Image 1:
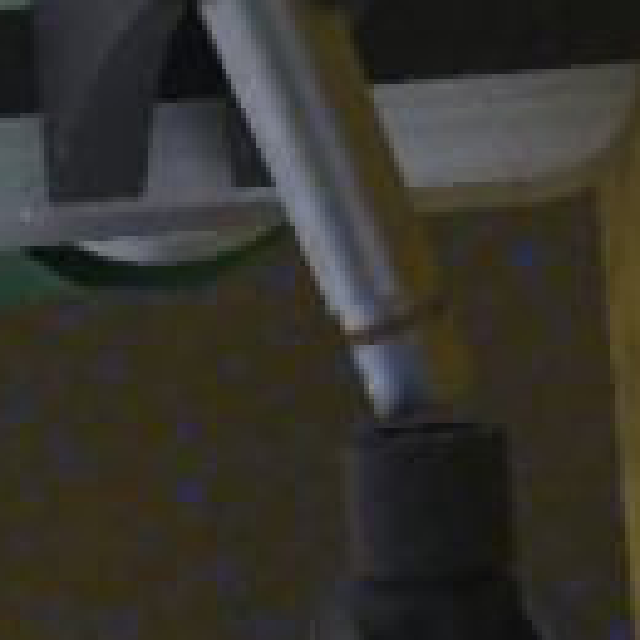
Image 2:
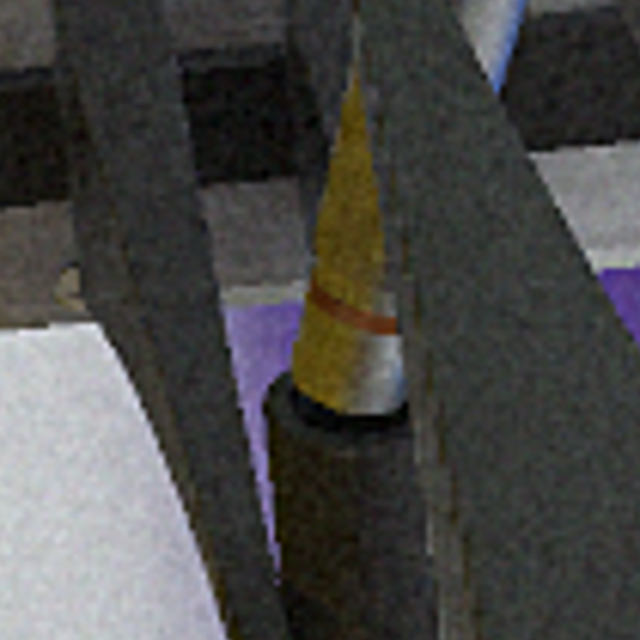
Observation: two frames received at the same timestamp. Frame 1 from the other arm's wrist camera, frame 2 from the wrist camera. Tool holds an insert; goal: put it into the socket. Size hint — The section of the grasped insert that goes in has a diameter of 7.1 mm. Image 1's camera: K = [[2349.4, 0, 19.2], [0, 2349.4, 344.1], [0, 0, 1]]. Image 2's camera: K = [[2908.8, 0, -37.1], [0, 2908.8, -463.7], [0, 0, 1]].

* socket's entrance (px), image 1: (423, 429)
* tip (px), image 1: (429, 401)
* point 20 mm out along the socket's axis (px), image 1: (400, 141)
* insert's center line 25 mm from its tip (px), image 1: (294, 68)
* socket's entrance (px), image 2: (357, 395)
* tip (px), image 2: (346, 382)
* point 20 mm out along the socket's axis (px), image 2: (331, 94)
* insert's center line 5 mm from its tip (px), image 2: (365, 308)
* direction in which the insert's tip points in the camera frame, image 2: [-0.19, 0.95, 0.26]
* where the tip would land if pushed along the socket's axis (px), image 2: (348, 409)
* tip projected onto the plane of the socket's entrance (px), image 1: (431, 427)
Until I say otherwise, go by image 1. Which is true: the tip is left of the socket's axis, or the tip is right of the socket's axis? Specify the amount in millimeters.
right, 0.5 mm
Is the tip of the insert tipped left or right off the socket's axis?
right
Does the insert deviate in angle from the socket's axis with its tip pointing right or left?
right
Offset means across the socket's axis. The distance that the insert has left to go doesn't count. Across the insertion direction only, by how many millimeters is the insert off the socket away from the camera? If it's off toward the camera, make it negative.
+1.5 mm
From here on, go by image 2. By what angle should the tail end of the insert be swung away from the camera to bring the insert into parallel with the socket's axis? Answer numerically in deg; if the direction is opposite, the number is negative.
-2
